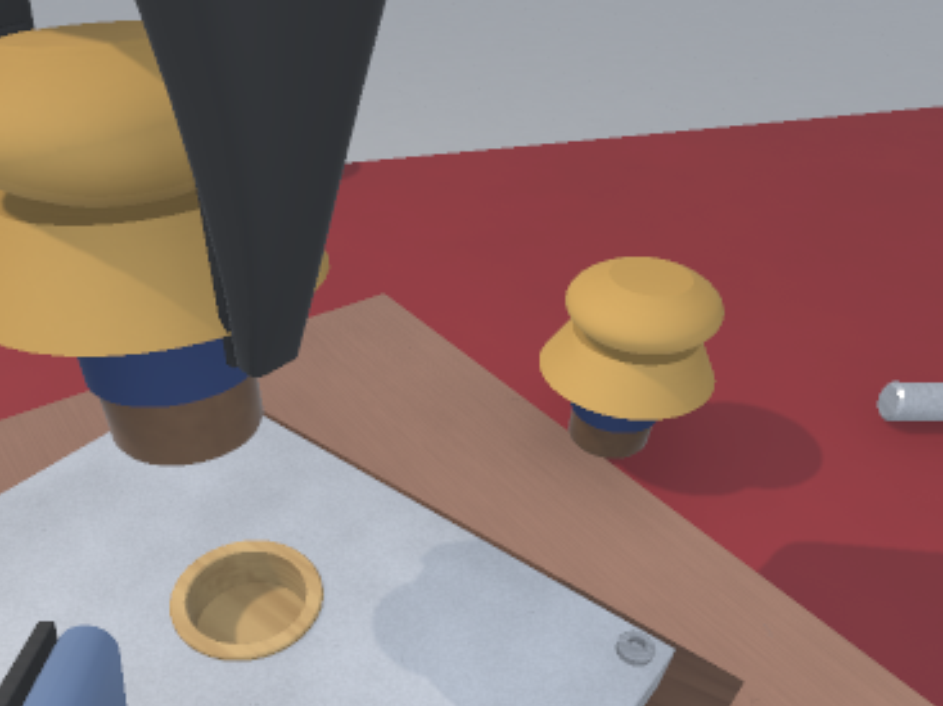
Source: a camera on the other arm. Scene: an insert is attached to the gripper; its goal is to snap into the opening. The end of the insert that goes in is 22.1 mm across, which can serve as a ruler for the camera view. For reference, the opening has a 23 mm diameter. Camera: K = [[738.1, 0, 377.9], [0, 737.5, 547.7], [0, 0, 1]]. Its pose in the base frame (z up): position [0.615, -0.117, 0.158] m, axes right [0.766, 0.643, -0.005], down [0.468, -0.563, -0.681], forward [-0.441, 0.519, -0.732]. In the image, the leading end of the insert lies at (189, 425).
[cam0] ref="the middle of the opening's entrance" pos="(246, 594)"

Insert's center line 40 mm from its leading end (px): (115, 119)
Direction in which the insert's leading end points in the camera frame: [0.04, 0.75, 0.66]
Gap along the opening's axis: 42.3 mm
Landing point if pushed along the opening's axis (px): (232, 603)
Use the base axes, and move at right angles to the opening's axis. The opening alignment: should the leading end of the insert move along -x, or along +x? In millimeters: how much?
+x, 0.3 mm
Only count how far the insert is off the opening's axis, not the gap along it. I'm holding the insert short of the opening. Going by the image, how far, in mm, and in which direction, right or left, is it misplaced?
3.0 mm, left
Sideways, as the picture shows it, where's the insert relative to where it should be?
Too far left
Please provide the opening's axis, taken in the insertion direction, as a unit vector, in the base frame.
[0.00, 0.00, -1.00]
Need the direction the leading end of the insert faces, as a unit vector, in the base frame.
[0.09, -0.05, -0.99]
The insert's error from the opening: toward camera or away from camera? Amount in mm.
Toward camera, 1.5 mm.
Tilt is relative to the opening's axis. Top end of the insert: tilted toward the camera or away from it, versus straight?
Away
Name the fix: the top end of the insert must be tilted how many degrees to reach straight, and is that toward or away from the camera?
6 degrees toward the camera
